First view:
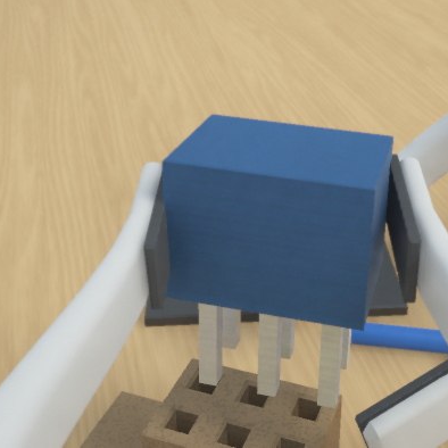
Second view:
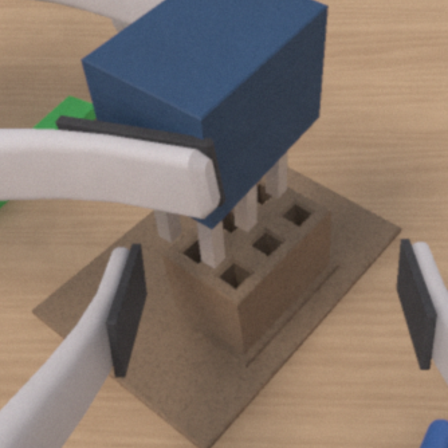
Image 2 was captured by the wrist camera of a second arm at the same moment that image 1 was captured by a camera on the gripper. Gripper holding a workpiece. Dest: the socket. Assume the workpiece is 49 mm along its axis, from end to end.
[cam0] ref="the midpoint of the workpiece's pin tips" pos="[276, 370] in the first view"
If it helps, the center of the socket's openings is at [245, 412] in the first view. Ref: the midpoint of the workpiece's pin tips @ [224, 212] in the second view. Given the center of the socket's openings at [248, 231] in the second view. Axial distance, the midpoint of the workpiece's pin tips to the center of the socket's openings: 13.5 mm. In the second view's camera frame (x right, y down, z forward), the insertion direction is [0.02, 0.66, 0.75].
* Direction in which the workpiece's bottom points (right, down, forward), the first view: [-0.05, 0.93, 0.36]
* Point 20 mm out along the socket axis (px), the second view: [241, 174]
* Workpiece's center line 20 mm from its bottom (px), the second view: [220, 150]
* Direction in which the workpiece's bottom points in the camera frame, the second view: [-0.04, 0.62, 0.78]
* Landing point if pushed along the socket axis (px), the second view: [230, 248]
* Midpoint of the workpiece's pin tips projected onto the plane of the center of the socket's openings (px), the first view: [275, 420]
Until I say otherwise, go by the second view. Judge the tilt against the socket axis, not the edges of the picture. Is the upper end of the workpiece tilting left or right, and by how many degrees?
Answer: Right, 3 degrees
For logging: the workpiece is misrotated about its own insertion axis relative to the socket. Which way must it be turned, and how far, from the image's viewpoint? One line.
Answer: clockwise 5 degrees
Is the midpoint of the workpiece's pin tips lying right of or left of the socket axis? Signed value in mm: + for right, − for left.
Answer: -5.0
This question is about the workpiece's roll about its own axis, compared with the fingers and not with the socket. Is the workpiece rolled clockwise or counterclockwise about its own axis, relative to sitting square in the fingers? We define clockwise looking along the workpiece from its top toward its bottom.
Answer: Clockwise
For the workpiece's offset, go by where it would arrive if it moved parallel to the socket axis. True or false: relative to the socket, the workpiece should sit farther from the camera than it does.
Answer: True
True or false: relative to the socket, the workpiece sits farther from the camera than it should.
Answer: False
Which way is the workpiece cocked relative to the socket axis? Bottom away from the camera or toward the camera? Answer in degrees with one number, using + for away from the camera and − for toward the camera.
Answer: 3
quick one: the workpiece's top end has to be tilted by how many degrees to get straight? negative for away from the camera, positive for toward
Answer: -3°
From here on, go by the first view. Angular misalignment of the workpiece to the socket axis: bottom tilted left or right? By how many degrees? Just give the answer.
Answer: 1° left
